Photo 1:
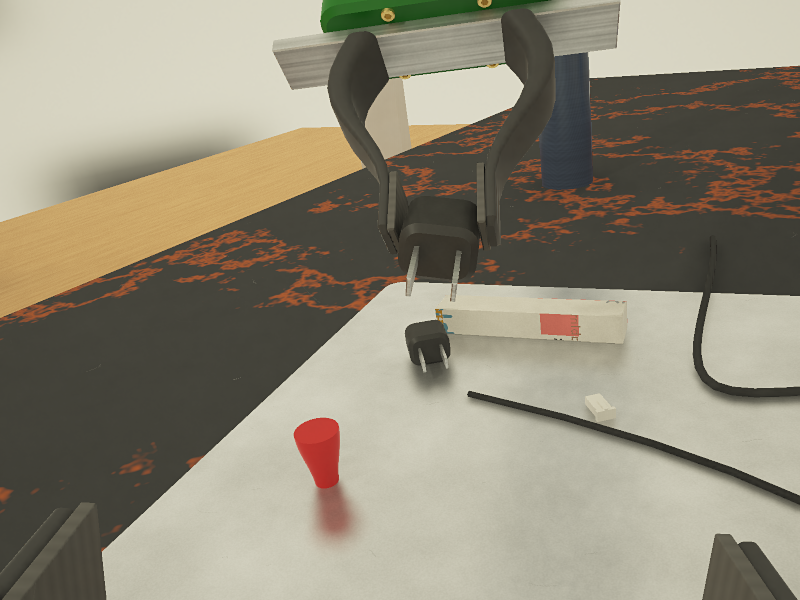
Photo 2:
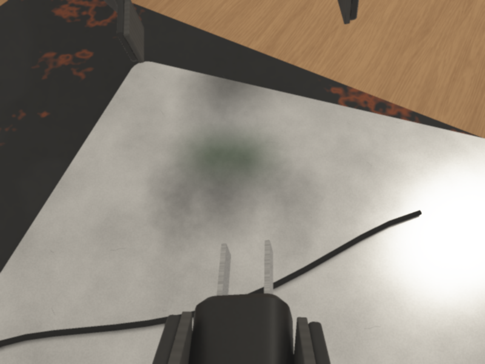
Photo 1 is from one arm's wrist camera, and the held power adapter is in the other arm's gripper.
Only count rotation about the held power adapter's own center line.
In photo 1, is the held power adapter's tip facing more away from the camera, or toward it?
Toward

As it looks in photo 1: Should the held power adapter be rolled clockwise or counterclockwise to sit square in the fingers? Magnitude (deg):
Counterclockwise, 12.2 deg

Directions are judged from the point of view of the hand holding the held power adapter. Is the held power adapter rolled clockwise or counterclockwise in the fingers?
Counterclockwise
